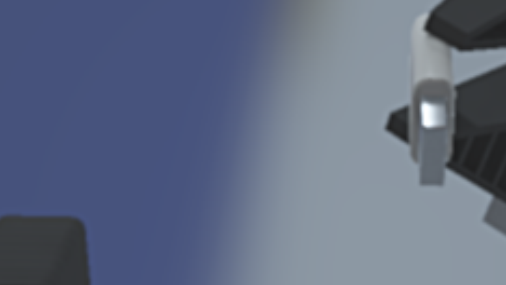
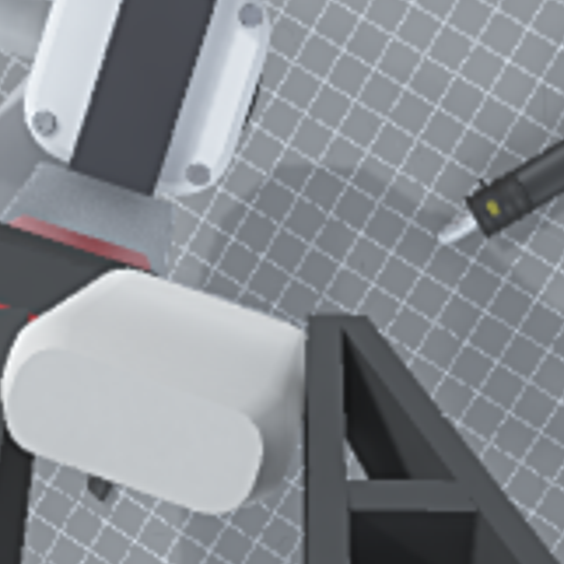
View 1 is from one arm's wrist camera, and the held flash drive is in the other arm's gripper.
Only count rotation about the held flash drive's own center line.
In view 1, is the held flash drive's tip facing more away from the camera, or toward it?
Toward
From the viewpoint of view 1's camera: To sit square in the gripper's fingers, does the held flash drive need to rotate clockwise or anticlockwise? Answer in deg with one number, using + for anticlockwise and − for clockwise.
-18
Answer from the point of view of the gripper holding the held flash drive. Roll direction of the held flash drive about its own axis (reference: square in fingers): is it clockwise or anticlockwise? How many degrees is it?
Clockwise, 18°
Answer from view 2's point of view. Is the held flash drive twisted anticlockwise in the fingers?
No
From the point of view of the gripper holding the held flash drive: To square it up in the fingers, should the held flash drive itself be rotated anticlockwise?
Yes
